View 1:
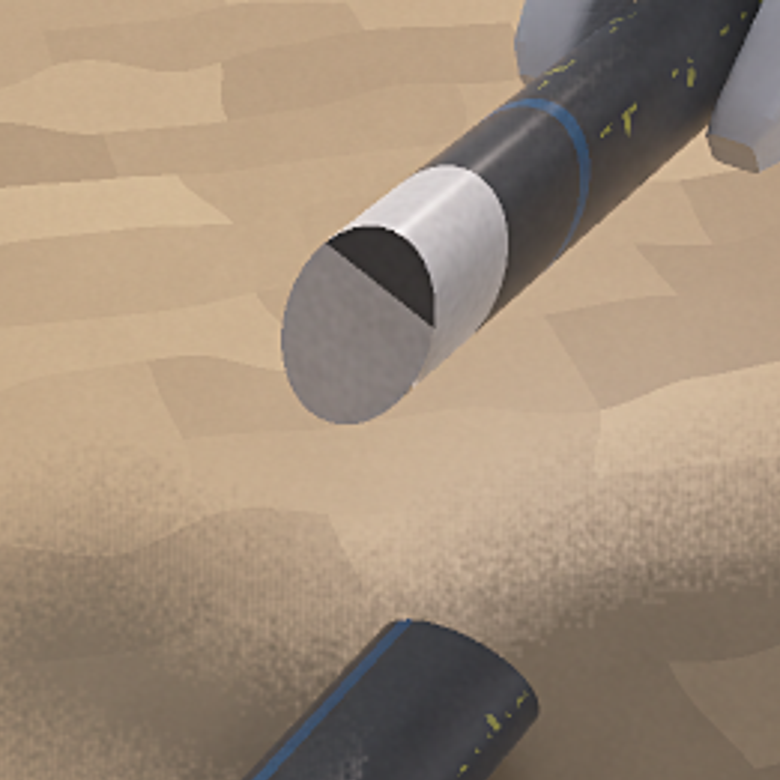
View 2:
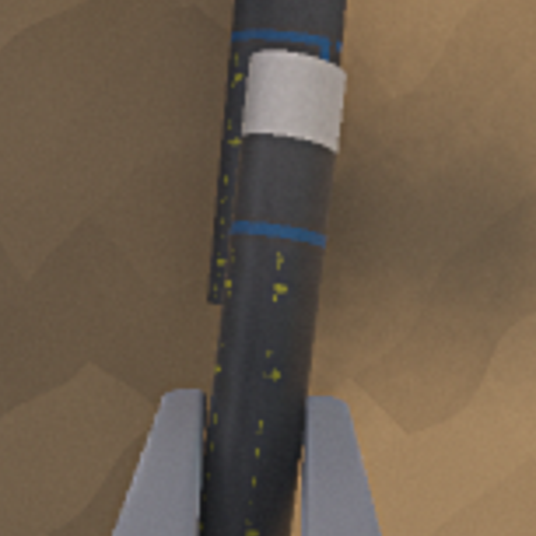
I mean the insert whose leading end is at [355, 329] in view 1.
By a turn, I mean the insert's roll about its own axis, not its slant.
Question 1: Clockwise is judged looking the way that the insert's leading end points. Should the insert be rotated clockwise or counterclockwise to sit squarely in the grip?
clockwise
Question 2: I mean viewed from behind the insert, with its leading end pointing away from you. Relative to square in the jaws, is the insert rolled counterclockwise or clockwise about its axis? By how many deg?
counterclockwise, 18°
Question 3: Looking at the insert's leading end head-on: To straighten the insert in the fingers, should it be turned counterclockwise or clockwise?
counterclockwise
